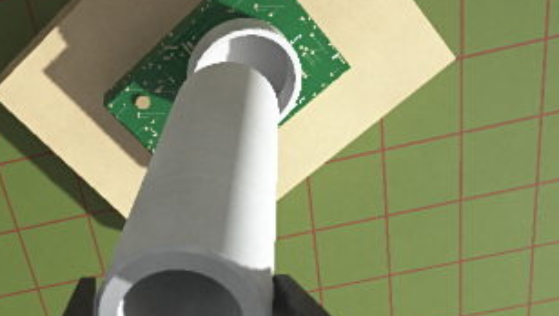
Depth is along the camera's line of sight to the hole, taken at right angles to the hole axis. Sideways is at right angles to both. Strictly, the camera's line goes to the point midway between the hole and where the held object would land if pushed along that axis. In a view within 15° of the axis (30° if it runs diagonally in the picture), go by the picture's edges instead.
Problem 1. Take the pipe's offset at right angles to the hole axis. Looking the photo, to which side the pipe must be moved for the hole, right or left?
Right
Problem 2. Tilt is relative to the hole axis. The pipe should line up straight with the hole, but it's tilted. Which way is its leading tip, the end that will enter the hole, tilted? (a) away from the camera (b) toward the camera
a
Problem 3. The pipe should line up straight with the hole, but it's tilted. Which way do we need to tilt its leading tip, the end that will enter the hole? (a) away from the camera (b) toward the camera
b
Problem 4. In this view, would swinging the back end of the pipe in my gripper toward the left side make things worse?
Yes
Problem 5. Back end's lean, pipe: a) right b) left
b
